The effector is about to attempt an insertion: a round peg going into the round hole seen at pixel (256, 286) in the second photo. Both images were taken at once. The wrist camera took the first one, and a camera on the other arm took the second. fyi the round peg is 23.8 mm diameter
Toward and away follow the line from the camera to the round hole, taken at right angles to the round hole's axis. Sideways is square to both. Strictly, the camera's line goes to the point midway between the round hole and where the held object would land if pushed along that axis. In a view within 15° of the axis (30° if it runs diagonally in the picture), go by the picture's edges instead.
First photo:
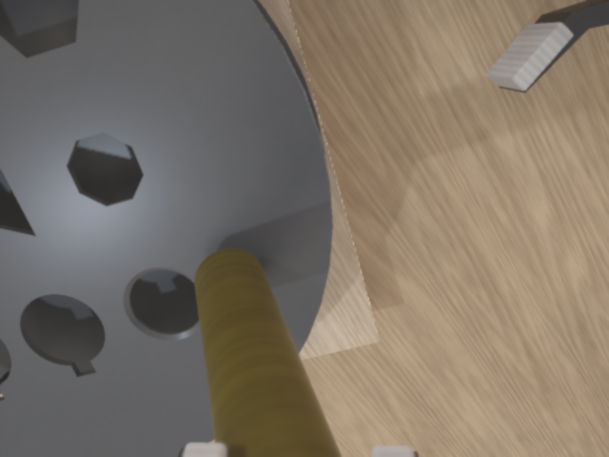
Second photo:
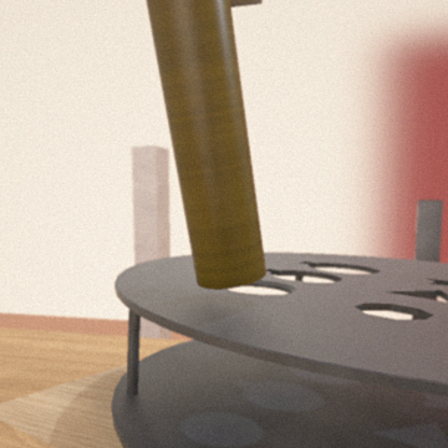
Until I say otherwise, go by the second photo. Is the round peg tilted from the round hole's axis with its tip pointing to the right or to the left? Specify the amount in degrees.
Right, 12°

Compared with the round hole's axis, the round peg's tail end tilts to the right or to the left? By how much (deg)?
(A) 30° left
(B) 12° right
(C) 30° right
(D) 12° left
D

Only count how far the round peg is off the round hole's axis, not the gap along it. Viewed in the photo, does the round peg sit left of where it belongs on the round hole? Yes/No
Yes

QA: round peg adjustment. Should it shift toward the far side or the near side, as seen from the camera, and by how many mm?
Far side, 28.2 mm

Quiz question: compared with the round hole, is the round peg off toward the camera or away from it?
Toward it

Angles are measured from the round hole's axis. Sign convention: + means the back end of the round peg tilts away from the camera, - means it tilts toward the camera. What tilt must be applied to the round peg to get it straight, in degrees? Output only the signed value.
+10
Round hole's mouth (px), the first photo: (165, 305)
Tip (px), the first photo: (229, 279)
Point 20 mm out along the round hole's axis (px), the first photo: (149, 336)
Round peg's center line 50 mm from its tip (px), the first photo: (254, 371)
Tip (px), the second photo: (231, 276)
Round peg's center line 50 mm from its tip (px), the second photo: (207, 124)
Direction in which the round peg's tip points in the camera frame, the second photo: [0.16, 0.92, 0.35]
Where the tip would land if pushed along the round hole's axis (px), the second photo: (229, 298)
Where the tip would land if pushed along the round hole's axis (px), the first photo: (232, 269)
